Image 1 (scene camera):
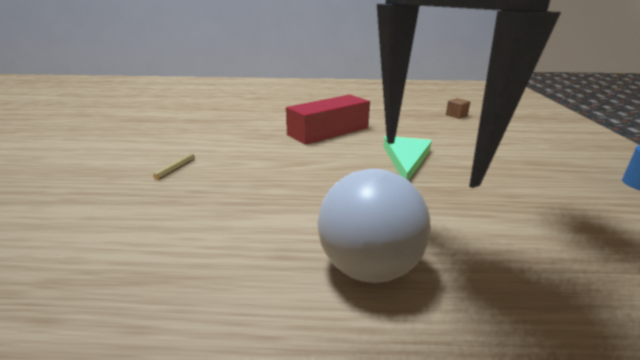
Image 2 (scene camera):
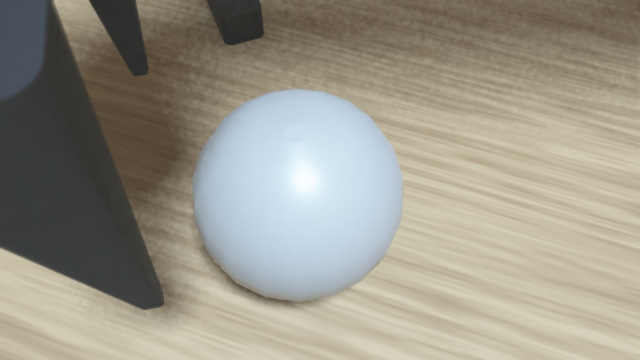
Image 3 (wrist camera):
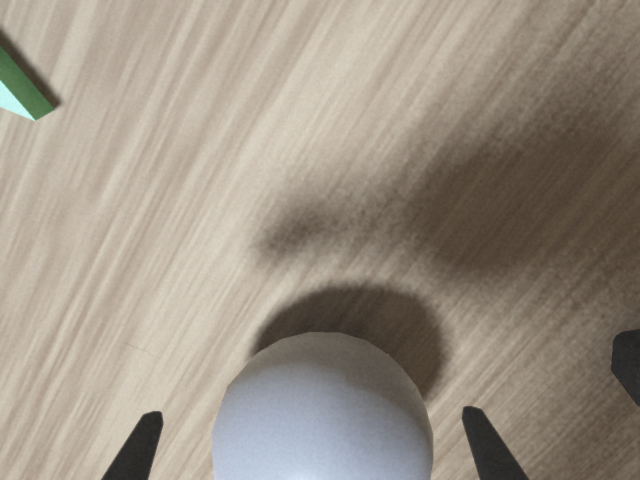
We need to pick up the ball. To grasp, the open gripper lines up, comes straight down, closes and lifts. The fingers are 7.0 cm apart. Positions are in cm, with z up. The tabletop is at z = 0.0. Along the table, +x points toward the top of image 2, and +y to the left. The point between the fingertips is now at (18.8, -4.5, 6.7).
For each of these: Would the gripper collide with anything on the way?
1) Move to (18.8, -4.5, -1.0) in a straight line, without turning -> Yes.
